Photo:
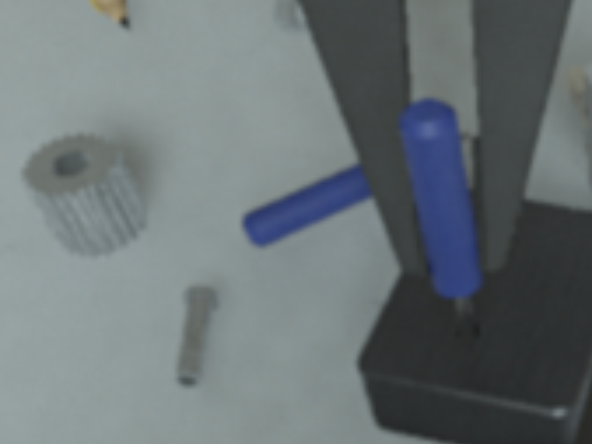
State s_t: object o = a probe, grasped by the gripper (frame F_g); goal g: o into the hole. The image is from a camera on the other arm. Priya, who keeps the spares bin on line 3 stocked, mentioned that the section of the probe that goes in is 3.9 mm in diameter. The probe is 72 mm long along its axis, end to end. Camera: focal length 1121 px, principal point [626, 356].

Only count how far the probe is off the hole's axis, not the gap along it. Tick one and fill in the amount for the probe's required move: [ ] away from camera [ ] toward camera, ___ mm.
Away from camera, 6.8 mm
